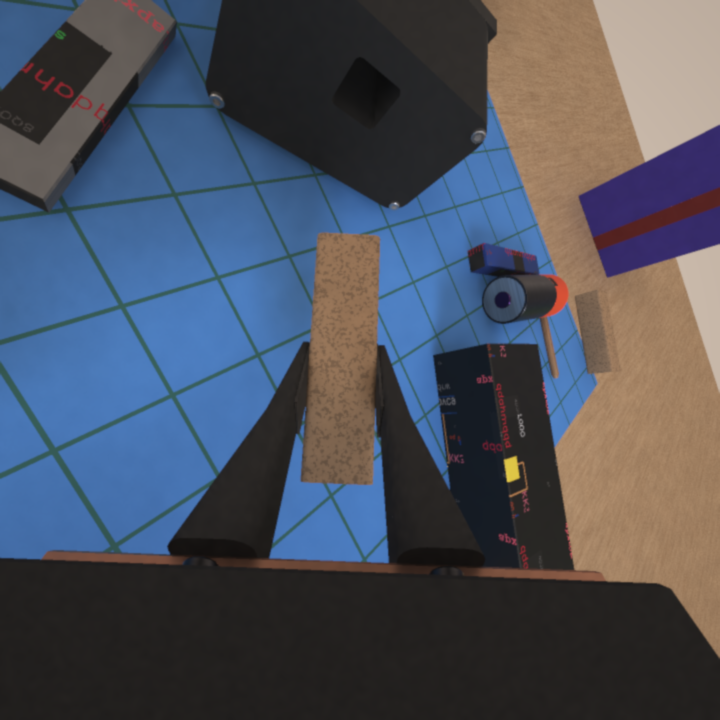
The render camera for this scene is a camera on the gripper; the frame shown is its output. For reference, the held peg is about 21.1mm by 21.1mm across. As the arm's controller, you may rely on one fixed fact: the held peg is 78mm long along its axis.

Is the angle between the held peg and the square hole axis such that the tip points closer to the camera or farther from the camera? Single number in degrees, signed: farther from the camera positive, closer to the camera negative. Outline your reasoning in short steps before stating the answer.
If it were straight, the held peg would be seen about 58° from end-on
It's seen about 60° from end-on
Its back end leans 60 - 58 = 2° farther from the camera, so its tip points closer to the camera
So: -2
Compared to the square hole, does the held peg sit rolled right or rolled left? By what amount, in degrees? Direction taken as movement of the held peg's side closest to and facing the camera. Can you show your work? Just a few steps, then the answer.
Across its tip, its midline runs from (319, 249) to (378, 252)
Matched to the square hole, that would run from (322, 240) to (372, 259)
So it's rolled about 32° left
So: left, 32°
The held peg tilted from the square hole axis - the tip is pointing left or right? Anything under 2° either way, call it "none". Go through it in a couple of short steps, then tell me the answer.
Tip at (348, 250)
50 mm back along its center line: (341, 388)
If it were straight, that would be at (332, 387)
The difference has a component of 9.6 px right
At about 3.05 px/mm, that's 9.6 / 3.05 = 3.1 mm
Its back end leans asin(3.1 / 50) = 4° that way, so its tip points left
So: left
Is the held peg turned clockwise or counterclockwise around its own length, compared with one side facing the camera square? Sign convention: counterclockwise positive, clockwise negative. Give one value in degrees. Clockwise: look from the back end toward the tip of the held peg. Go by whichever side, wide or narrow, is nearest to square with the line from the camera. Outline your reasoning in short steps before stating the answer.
Across its tip, its midline runs from (319, 249) to (378, 252)
Square to the camera, that would run from (319, 248) to (377, 252)
So it's rolled about 1° counterclockwise
So: 1
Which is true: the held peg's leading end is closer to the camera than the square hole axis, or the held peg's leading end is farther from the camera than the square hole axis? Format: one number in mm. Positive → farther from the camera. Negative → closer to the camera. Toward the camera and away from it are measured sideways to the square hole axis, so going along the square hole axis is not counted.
1.8
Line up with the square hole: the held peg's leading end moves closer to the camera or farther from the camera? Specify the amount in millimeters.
closer, 1.8 mm
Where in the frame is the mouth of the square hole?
(365, 96)
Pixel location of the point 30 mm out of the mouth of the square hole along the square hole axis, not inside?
(358, 157)
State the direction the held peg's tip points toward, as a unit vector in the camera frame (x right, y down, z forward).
[0.04, -0.98, 0.19]
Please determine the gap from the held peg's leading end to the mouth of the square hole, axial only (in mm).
68.9 mm
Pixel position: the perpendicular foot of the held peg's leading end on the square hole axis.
(347, 247)
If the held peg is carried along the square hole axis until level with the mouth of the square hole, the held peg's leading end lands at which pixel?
(366, 101)
